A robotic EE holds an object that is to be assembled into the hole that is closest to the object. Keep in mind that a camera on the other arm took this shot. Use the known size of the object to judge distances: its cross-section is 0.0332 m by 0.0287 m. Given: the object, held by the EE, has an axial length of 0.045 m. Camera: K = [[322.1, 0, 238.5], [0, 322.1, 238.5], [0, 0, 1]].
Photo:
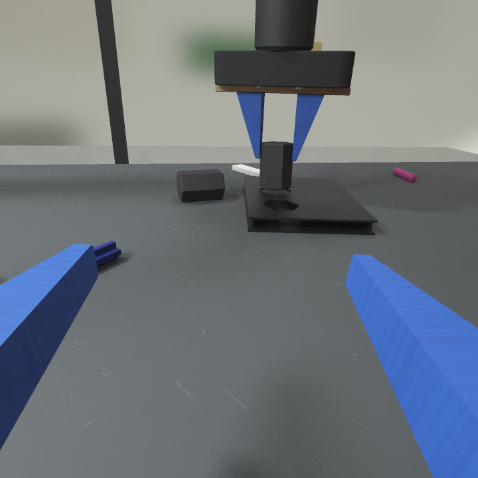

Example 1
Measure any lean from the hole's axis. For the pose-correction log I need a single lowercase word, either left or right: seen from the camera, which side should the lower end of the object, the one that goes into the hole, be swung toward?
left
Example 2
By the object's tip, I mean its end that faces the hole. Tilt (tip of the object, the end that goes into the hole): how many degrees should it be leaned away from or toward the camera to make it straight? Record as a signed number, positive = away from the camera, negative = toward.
4°
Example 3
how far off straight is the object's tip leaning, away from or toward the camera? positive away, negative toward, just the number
-4°
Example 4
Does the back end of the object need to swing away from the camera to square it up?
No
